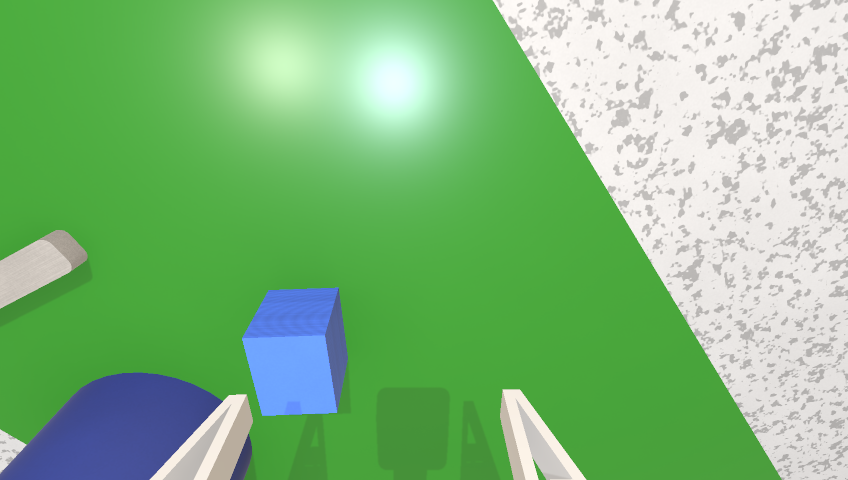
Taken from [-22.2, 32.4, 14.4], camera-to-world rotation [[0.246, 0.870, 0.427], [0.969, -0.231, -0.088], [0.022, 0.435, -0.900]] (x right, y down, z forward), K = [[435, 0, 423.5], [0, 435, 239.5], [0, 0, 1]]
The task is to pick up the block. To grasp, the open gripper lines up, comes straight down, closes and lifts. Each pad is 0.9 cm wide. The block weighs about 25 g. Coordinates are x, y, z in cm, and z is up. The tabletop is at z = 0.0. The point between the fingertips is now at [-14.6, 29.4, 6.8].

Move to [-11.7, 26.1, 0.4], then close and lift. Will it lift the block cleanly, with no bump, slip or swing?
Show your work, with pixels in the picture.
Open fingertips: [255, 351] and [404, 348]
Their height above the table: 0.4 cm
Way in: clear.
The fingers overlap it by 2.5 cm from their tips.
Width at the pads: 2.7 cm
Once gripped, the pads press on it head-on.
Weight: about 25 g
Center of mass: [301, 349], 0.9 cm horizontally from the middle of where it's gripped
The pads can hold that.
Answer: Yes
